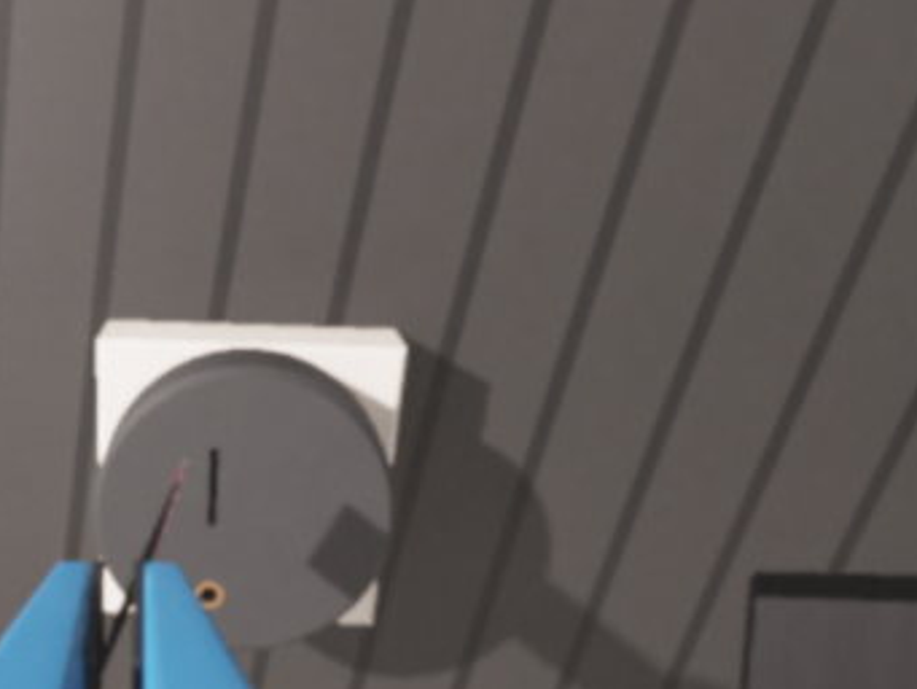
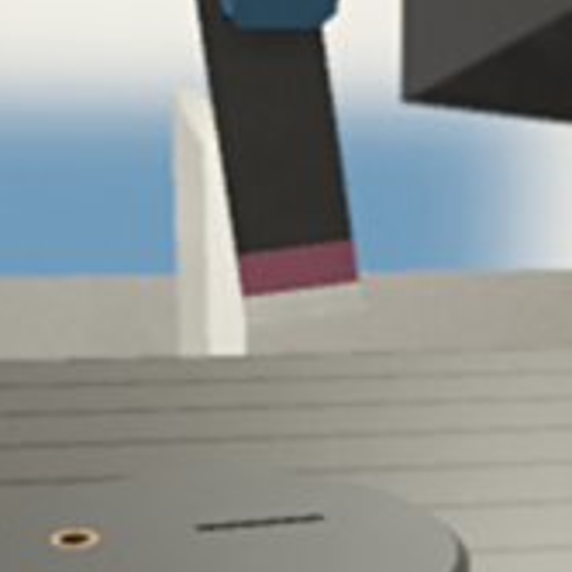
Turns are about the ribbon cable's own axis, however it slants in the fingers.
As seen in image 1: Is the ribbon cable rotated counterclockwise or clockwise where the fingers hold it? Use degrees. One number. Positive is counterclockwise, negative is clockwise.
-14.2
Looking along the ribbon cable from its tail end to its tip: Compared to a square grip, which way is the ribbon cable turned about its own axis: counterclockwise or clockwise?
clockwise
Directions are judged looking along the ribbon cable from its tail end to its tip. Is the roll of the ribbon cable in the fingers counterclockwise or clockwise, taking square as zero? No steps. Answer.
clockwise
